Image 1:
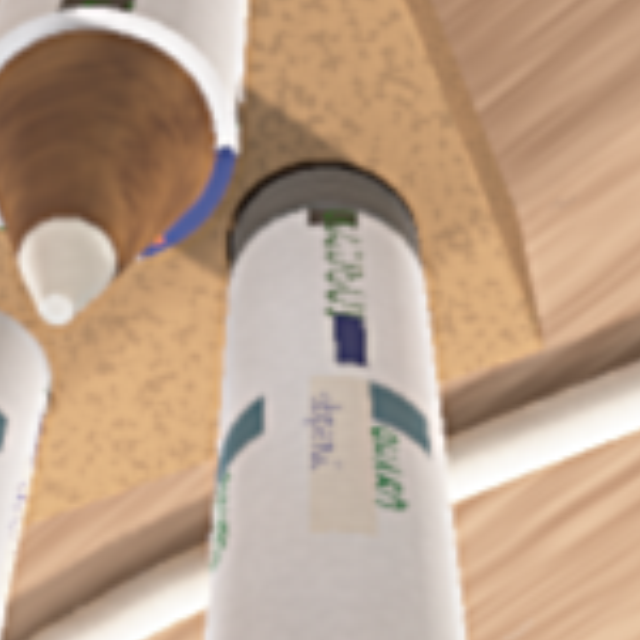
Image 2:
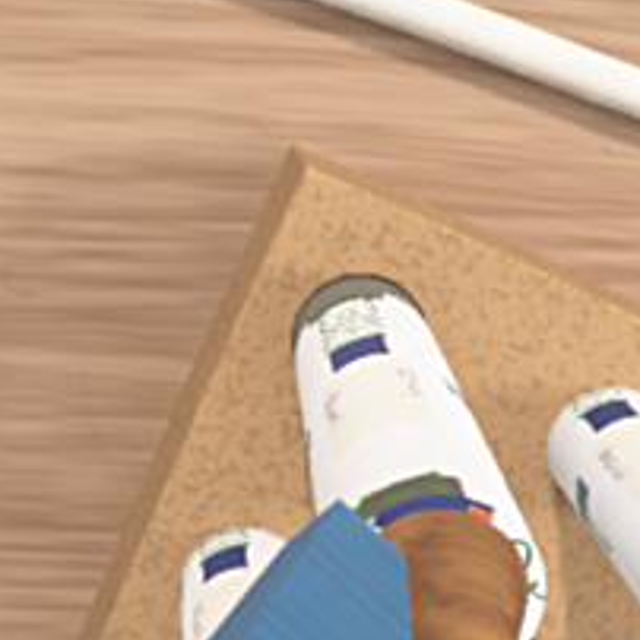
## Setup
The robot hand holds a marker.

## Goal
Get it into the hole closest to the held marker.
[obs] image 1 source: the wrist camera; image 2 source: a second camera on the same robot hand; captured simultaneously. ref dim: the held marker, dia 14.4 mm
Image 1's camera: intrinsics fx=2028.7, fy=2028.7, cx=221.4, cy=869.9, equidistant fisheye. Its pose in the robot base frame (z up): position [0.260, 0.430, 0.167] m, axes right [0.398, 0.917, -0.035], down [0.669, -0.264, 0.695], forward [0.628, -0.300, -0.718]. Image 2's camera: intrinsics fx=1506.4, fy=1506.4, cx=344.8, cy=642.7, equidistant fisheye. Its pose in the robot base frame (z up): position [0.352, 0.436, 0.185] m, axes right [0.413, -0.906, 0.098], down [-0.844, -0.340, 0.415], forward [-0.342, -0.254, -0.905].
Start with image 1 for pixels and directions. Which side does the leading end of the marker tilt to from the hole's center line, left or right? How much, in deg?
0°

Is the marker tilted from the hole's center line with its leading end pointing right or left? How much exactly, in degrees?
0°

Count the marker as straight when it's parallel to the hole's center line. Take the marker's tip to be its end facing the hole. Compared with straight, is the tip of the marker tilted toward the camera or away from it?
The tip is tilted 2° away from the camera.

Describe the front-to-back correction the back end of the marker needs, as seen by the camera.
Leaning away from the camera

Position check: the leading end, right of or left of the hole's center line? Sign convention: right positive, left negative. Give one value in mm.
0.2
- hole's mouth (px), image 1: (322, 246)
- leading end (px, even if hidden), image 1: (325, 249)
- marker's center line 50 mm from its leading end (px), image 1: (334, 615)
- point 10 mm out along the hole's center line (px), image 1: (323, 306)
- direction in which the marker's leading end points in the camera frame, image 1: [0.03, -0.67, 0.74]
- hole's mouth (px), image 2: (360, 340)
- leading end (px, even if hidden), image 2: (359, 339)
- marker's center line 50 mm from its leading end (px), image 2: (408, 500)
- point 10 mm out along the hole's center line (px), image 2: (370, 362)
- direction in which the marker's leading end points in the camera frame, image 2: [-0.07, -0.44, 0.90]
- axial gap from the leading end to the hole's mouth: 0.4 mm
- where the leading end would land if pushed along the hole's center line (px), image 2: (358, 339)
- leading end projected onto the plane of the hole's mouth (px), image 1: (325, 247)

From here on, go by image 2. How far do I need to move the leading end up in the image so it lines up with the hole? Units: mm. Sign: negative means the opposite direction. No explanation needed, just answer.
-0.2
